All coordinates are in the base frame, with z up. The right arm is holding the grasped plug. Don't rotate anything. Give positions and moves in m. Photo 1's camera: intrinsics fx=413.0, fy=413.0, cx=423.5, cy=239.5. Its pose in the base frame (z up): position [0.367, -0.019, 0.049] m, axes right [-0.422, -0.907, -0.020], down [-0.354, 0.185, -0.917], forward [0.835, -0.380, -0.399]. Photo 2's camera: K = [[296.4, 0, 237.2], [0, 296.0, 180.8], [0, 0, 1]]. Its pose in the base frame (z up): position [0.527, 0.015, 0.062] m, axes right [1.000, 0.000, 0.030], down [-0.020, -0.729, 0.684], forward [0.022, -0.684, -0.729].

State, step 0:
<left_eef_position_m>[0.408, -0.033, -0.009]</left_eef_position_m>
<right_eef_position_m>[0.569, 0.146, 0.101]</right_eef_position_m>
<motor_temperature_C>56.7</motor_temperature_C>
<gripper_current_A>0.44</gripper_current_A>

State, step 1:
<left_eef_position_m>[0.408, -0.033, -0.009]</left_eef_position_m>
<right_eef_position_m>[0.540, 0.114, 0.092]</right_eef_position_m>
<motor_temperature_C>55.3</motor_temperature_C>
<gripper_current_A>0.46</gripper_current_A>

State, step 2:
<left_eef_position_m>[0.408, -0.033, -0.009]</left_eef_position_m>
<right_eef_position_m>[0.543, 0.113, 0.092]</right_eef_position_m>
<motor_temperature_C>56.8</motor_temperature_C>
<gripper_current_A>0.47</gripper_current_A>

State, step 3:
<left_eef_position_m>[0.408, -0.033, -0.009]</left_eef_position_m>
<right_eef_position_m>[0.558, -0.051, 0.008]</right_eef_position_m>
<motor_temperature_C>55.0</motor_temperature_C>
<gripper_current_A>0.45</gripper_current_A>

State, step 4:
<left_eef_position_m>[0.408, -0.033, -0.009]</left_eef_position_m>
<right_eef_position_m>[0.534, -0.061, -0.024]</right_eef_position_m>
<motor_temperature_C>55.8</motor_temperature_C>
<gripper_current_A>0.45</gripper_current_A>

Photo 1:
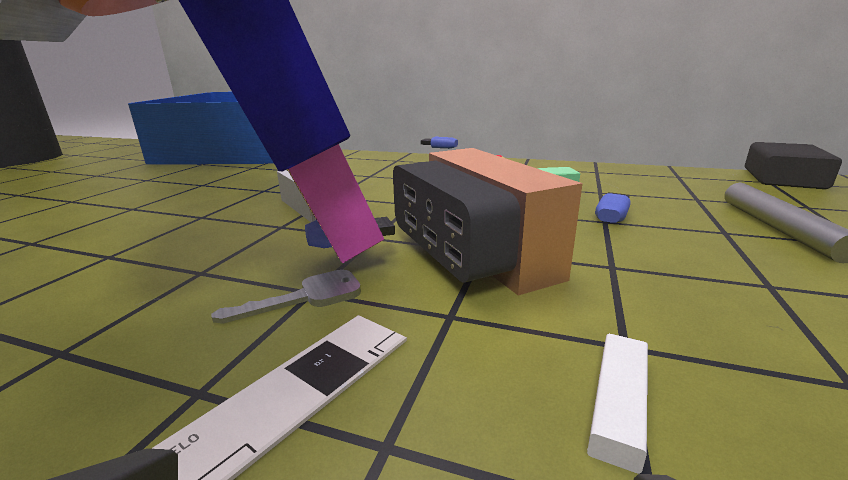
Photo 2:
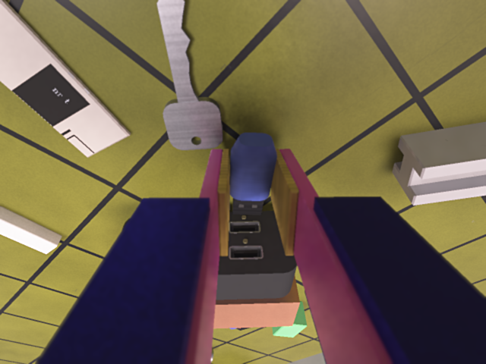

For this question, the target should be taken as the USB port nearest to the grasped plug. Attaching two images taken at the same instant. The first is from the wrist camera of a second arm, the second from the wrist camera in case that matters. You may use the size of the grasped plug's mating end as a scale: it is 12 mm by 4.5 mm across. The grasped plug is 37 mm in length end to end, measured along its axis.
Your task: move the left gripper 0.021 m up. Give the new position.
[0.408, -0.033, 0.012]
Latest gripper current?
0.45 A
